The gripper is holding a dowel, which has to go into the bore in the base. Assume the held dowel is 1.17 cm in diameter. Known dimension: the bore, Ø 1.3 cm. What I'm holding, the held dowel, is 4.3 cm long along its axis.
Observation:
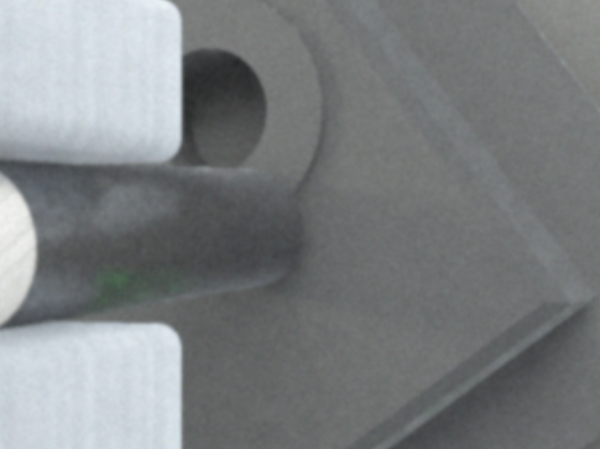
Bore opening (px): (207, 112)
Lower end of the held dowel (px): (249, 228)
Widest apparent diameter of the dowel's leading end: 117 px
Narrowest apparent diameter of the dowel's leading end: 105 px
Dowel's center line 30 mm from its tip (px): (76, 239)
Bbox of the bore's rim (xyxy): [149, 48, 266, 176]
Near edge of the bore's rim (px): (266, 119)
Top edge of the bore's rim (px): (215, 48)
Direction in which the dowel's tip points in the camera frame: [0.33, -0.04, 0.94]
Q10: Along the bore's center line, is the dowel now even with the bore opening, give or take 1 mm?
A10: Yes
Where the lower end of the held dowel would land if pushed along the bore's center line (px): (251, 228)
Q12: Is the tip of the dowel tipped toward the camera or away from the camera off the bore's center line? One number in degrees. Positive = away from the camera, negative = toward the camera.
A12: -2
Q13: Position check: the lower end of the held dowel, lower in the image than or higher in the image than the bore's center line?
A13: Lower
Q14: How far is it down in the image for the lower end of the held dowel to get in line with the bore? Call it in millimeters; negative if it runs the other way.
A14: -11
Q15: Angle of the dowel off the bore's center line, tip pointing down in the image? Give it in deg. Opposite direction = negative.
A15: -3
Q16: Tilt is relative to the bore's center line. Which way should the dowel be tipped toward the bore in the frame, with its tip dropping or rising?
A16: dropping
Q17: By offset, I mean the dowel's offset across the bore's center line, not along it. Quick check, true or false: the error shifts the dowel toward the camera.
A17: True
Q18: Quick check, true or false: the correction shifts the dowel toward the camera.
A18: False
